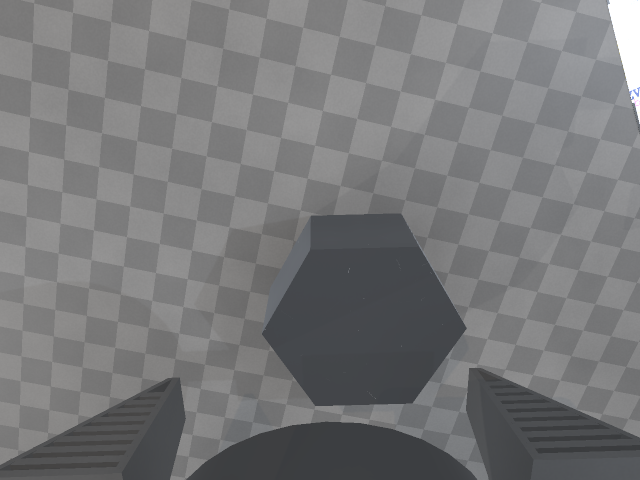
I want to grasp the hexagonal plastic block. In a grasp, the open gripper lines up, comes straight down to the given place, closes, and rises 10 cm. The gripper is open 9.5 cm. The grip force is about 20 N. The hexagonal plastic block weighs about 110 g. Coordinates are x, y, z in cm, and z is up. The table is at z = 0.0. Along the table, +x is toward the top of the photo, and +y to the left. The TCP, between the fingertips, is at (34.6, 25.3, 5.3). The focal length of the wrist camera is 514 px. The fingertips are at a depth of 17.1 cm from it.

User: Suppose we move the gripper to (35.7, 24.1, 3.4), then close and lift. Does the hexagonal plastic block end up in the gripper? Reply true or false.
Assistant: true
